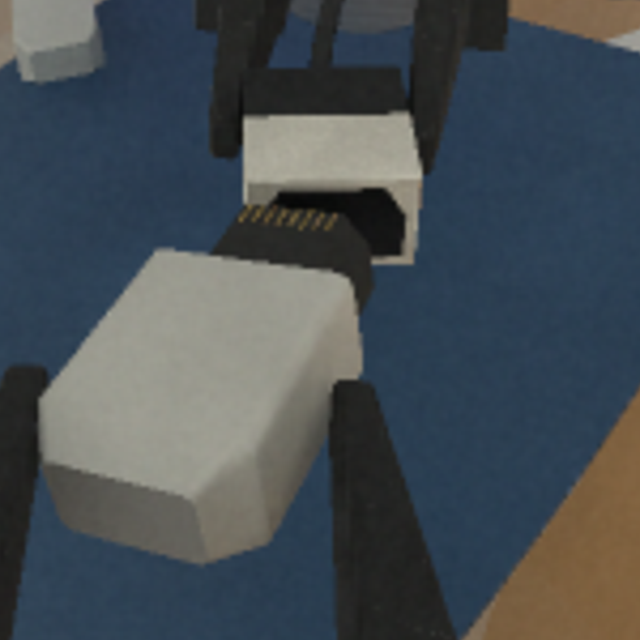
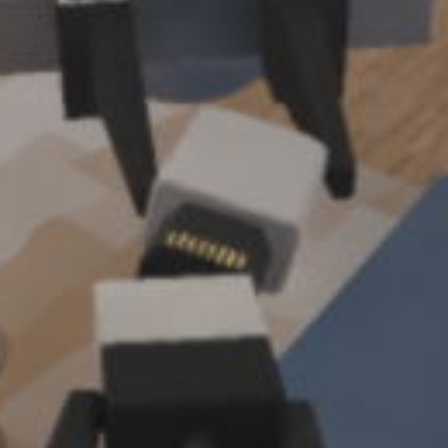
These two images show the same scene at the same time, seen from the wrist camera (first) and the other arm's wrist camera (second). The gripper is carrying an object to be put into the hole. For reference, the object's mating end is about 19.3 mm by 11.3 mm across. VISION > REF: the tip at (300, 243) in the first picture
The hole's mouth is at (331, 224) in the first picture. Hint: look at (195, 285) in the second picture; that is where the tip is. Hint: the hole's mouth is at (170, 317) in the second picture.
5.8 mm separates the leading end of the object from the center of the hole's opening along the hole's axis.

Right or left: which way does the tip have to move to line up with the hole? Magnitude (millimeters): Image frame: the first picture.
4 mm right
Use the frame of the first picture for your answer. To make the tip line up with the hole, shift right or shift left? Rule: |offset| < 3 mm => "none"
right
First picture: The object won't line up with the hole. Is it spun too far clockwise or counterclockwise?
It's spun 9.9° too far counterclockwise.
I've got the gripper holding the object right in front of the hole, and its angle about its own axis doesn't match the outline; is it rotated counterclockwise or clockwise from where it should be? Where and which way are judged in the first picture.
It's rotated 9.9° counterclockwise from where it should be.
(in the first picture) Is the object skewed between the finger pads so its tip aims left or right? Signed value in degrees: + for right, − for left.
23.6
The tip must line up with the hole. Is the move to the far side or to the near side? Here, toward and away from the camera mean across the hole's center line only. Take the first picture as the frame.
far side
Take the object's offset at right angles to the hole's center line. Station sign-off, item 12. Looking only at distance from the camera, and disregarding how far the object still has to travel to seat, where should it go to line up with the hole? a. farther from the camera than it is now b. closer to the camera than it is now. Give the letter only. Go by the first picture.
a
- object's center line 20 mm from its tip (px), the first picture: (237, 343)
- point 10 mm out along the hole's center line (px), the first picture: (336, 274)
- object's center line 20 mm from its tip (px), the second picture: (227, 220)
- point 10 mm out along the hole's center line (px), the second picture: (163, 279)
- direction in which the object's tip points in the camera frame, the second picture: [-0.30, 0.42, -0.86]
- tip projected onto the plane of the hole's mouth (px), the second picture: (200, 307)
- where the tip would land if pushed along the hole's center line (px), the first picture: (298, 215)
